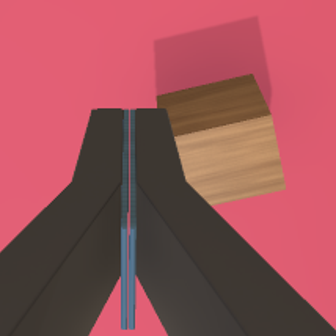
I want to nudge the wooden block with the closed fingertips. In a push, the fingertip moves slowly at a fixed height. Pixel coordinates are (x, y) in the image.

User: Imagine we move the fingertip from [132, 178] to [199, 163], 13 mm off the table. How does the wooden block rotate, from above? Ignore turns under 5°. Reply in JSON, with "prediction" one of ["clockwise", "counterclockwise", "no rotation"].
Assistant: {"prediction": "counterclockwise"}
